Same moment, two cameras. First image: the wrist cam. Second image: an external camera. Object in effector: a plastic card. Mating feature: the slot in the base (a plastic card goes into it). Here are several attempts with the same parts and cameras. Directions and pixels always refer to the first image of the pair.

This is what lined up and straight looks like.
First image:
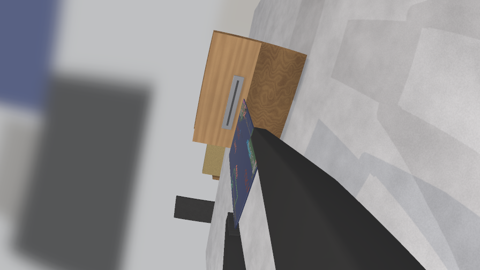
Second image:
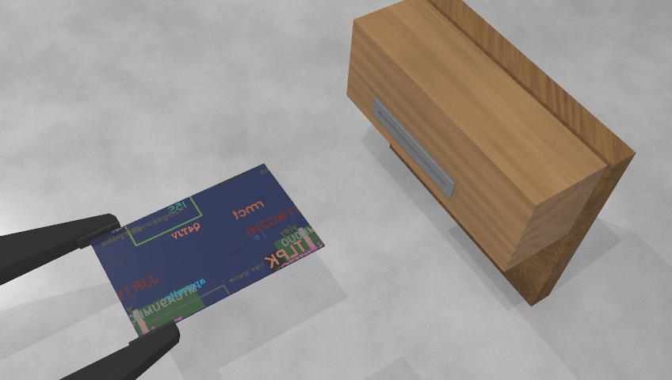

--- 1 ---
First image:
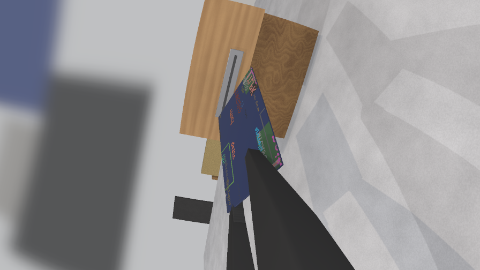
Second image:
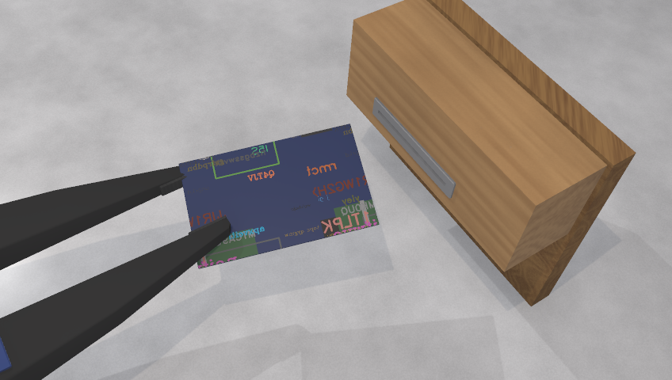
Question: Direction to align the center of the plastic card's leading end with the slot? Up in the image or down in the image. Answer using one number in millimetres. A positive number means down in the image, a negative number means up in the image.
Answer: -1
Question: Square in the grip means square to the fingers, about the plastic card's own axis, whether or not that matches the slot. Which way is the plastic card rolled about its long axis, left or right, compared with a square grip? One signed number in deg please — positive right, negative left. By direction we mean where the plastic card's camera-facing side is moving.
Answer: 12
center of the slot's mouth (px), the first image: [228, 85]

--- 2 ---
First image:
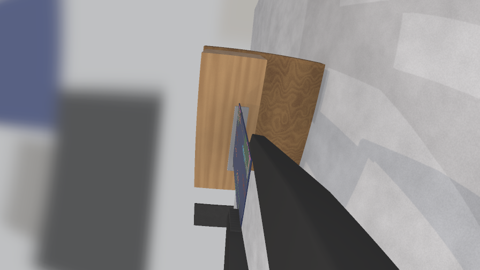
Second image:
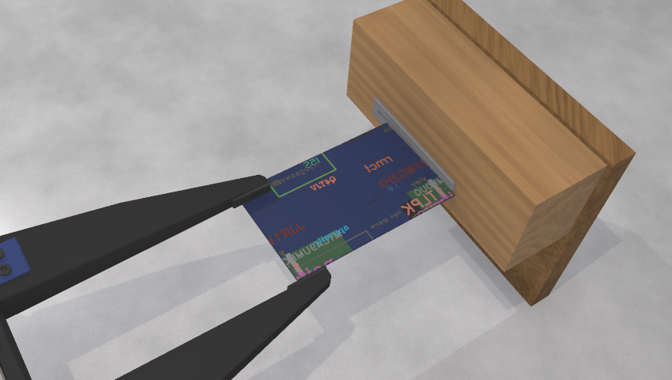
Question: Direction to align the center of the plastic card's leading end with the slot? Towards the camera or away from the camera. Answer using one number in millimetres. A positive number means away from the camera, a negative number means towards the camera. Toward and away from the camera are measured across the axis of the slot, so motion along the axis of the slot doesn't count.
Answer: 9
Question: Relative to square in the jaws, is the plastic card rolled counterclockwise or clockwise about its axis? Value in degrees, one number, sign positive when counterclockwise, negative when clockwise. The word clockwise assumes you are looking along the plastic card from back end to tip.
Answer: 8
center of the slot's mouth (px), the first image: [237, 141]

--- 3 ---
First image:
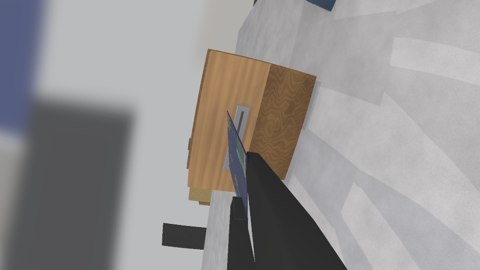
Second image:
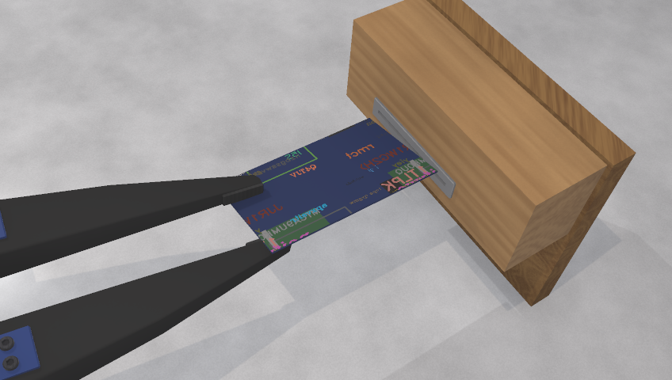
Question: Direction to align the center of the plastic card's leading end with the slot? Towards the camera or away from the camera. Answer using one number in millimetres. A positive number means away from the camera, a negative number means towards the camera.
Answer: 5
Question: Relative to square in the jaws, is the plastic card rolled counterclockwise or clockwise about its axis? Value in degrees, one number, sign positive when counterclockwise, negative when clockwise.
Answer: 14
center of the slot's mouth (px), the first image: [236, 140]

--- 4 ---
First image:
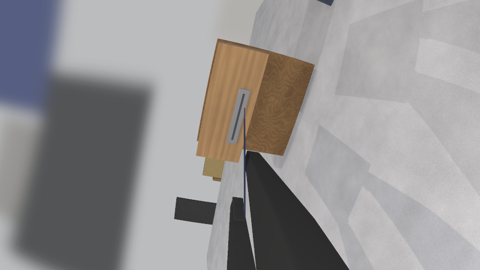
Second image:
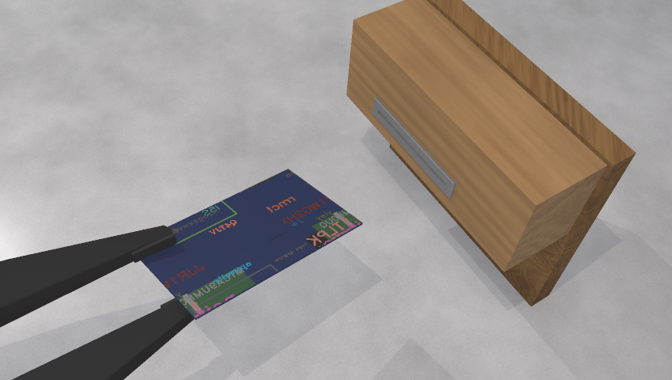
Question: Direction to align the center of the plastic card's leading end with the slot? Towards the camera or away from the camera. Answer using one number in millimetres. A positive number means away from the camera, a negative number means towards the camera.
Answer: 1
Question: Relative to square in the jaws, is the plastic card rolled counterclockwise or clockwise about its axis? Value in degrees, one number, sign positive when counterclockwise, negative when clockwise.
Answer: 15
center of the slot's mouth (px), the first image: [237, 117]
